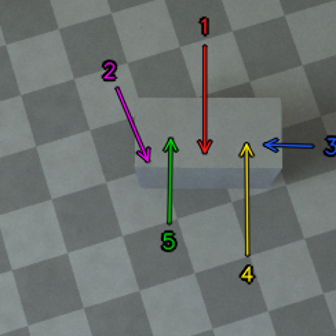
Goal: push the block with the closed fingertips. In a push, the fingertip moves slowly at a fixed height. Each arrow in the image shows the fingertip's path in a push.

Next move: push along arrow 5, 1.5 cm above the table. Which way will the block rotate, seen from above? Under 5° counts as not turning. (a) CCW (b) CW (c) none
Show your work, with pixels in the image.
The push goes from [169, 222] to [170, 139].
In the image, it goes mostly up.
The center of mass is at [205, 146].
The push's line passes left of the center of mass.
Pushing up, left of the center of mass, turns it clockwise.
Answer: b
